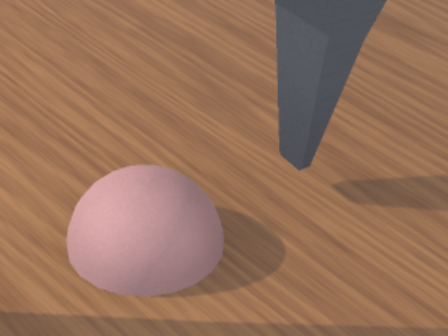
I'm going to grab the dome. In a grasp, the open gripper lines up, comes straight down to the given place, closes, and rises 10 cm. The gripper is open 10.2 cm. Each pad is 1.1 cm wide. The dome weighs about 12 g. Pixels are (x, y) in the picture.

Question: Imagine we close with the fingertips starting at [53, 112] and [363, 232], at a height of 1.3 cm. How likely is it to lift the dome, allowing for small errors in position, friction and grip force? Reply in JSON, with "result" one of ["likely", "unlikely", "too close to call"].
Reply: {"result": "unlikely"}
